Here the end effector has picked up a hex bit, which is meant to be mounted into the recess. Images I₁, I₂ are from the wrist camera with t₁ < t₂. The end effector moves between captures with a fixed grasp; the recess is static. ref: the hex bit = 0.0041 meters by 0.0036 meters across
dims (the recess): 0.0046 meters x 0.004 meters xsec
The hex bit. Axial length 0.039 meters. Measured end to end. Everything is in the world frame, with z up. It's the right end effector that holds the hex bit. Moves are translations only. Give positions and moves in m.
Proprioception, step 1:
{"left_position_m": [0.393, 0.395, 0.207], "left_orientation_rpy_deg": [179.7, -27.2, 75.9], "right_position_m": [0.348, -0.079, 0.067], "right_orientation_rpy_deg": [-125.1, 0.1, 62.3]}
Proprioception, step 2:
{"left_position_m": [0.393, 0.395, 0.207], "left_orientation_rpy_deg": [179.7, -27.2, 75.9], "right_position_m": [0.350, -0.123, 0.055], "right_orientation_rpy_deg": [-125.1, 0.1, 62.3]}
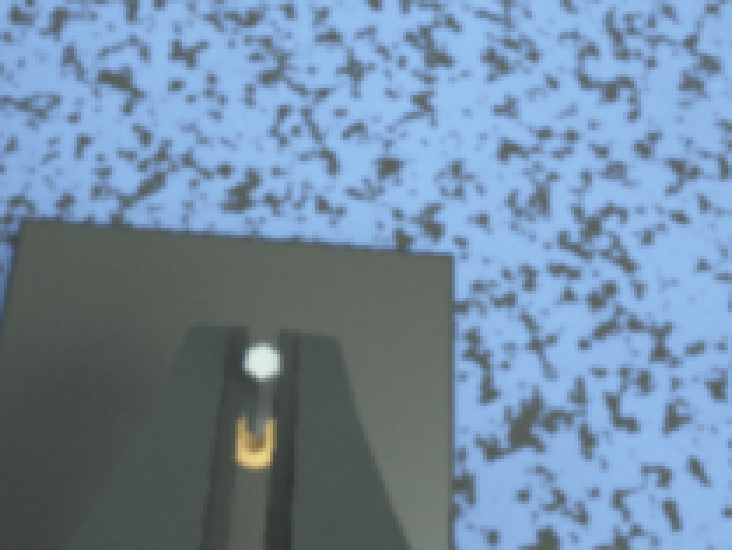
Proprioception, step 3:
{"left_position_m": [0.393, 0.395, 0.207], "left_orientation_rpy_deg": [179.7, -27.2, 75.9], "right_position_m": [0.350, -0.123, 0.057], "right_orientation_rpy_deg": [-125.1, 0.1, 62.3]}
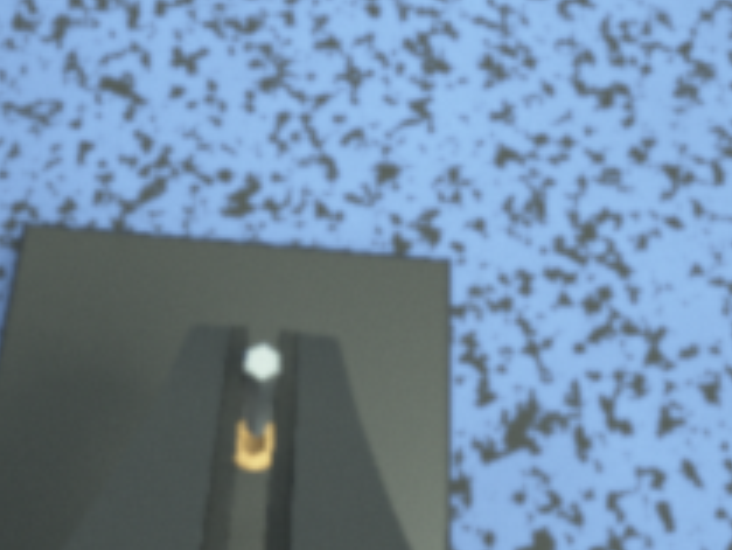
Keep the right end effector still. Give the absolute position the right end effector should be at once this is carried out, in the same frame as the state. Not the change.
[0.350, -0.123, 0.057]
